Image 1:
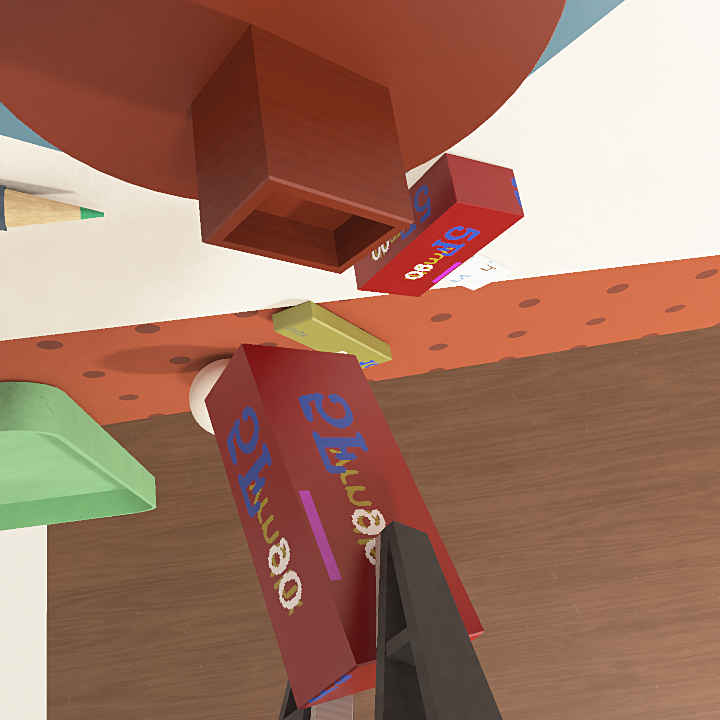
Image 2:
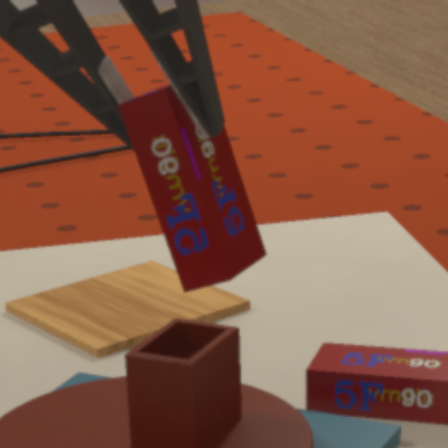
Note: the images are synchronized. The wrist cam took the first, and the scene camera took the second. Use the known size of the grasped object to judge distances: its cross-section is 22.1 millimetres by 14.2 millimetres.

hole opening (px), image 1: (310, 233)
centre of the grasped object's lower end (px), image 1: (281, 375)
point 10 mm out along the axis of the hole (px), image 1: (317, 289)
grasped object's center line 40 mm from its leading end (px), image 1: (369, 604)
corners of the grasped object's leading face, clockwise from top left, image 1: (241, 341), (354, 353), (314, 403), (203, 398)
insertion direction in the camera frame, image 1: [-0.14, -0.94, 0.32]
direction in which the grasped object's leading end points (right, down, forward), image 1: [-0.36, -0.77, 0.53]
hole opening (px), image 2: (182, 340)
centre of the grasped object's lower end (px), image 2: (226, 274)
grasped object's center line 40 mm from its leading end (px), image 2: (174, 122)
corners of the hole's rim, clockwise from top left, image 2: (136, 351), (177, 321), (228, 328), (188, 359)
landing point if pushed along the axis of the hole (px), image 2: (228, 346)
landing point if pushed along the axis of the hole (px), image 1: (269, 269)
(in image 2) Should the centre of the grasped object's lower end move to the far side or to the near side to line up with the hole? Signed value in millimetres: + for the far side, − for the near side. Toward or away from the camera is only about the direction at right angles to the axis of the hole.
5.7
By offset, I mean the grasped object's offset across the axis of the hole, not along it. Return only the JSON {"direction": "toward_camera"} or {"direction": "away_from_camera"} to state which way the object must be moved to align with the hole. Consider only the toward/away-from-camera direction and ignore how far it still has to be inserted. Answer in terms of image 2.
{"direction": "away_from_camera"}
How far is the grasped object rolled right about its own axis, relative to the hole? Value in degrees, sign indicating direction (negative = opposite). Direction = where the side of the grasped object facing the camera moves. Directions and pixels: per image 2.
0.7
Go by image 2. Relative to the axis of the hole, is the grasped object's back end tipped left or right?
left
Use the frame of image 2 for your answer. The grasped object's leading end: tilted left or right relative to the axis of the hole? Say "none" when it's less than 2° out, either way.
right
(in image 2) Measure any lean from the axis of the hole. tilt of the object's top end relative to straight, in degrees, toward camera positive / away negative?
-10.6°
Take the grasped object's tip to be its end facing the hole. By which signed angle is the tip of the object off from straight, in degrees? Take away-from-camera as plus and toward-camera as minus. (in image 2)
-10.6°
